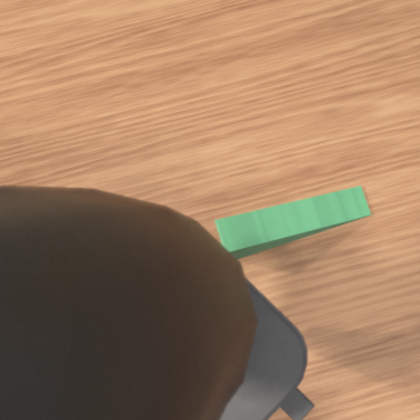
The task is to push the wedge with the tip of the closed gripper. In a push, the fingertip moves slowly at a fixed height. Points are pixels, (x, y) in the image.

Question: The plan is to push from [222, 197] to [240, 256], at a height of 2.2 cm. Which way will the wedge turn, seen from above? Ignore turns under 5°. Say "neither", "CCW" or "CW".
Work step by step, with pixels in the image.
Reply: In the image, it goes mostly down.
The center of mass is at [276, 226].
The push's line passes left of the center of mass.
Pushing down, left of the center of mass, turns it counterclockwise.
Answer: CCW
